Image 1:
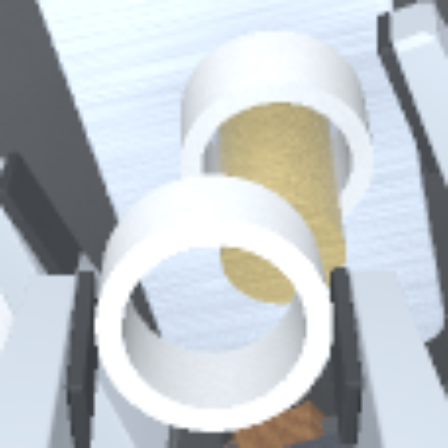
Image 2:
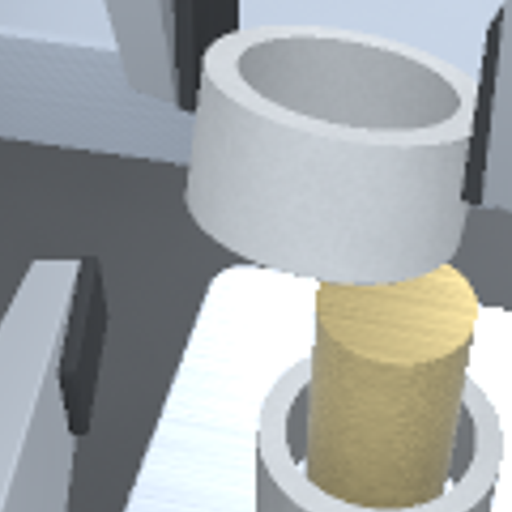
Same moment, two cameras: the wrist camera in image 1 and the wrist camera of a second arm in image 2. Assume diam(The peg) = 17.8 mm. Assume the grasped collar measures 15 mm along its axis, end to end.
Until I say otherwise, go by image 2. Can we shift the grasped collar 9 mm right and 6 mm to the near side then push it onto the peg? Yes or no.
No. Tilt the grasped collar's back end 6 degrees left and 14 degrees to the near side, pivoting on its leading end. Then make that move, and slide it straight on.
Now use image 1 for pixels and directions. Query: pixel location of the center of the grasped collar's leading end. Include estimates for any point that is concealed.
(211, 277)
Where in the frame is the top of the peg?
(283, 256)
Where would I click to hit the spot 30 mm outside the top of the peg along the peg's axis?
(295, 409)
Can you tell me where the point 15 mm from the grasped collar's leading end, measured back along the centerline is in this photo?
(214, 328)
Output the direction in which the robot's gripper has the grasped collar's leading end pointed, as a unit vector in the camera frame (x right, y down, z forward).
[-0.03, -0.45, 0.89]
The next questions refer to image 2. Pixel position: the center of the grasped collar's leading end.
(323, 213)
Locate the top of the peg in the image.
(396, 303)
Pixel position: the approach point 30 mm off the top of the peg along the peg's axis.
(425, 76)
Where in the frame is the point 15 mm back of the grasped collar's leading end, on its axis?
(348, 84)
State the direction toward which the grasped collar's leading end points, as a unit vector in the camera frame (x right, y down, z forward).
[-0.17, 0.84, 0.51]
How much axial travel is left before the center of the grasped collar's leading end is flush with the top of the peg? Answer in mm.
7 mm
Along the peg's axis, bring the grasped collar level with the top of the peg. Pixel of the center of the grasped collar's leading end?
(320, 261)
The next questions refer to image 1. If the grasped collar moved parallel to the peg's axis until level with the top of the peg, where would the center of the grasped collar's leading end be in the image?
(211, 244)
